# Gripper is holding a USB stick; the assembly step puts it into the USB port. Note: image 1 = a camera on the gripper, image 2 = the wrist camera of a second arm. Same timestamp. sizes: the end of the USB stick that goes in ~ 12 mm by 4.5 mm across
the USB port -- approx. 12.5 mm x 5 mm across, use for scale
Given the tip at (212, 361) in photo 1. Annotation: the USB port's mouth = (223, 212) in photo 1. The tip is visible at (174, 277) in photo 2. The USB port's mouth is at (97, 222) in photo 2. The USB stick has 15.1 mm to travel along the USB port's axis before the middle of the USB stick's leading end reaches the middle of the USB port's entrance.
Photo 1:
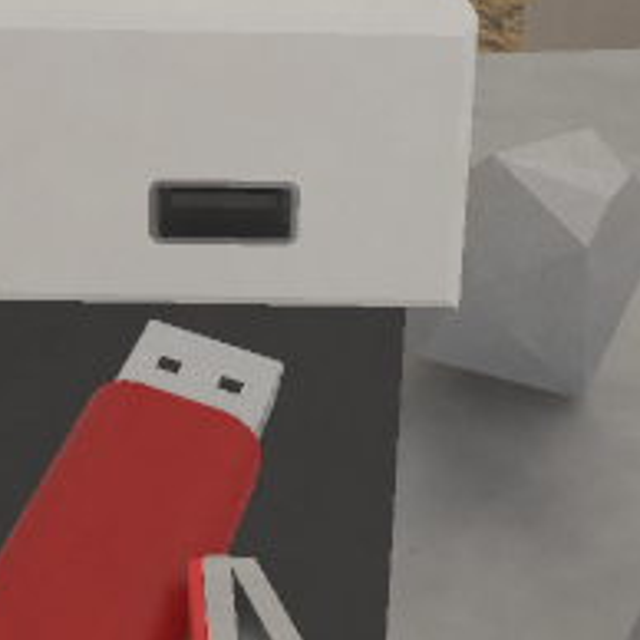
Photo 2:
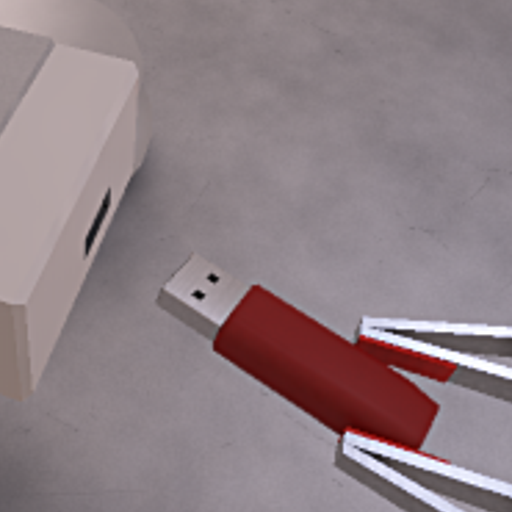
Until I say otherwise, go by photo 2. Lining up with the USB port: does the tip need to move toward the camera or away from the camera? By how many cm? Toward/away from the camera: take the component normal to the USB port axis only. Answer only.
Toward, 0.54 cm
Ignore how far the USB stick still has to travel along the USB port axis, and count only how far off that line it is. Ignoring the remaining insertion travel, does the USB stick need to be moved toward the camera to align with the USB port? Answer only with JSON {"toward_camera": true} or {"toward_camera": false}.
{"toward_camera": true}
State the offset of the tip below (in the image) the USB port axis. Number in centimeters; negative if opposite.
0.53
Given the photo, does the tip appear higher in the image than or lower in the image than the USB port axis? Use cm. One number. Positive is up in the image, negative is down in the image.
-0.53
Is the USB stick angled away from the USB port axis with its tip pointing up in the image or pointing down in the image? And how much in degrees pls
Up, 16.0°
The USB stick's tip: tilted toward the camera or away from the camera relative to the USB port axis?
Away
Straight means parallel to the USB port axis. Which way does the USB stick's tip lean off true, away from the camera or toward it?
Away
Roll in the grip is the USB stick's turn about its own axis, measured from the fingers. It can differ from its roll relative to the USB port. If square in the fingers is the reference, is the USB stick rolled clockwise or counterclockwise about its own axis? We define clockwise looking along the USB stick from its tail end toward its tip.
Clockwise
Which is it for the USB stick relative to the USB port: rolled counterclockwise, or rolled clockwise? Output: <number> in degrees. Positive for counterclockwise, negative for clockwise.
-11.2
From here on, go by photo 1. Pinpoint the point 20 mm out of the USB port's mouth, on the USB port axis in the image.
(228, 305)
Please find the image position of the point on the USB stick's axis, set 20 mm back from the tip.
(143, 500)
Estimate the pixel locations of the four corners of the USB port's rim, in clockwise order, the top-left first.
(156, 185), (293, 188), (291, 239), (155, 236)
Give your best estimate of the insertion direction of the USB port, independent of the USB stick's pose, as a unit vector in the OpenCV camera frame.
[0.01, -0.29, 0.96]
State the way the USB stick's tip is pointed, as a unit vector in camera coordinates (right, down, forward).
[0.28, -0.37, 0.89]
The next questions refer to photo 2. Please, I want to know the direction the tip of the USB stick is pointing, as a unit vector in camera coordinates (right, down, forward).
[-0.79, -0.50, 0.36]
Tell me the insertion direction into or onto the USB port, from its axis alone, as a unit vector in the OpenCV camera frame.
[-0.93, -0.26, 0.28]
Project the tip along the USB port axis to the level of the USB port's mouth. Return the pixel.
(94, 253)
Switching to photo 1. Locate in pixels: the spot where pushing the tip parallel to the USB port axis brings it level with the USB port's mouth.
(210, 287)
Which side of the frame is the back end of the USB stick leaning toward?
Left
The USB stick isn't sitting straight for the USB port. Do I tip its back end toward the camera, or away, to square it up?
Toward
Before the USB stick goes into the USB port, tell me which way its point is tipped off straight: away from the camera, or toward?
Toward
